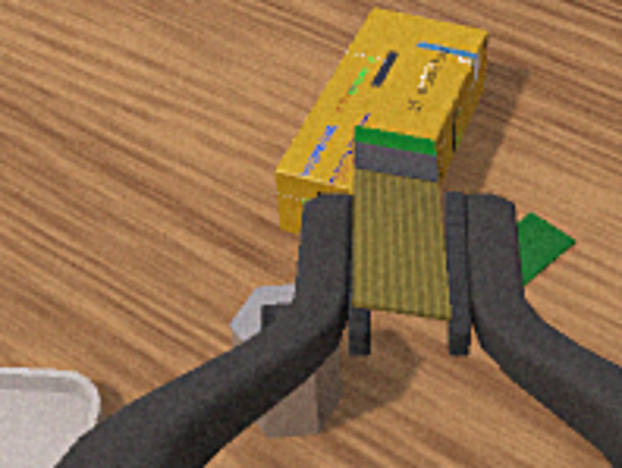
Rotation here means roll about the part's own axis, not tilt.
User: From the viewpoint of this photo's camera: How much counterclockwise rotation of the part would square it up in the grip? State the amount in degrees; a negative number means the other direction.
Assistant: +13.6
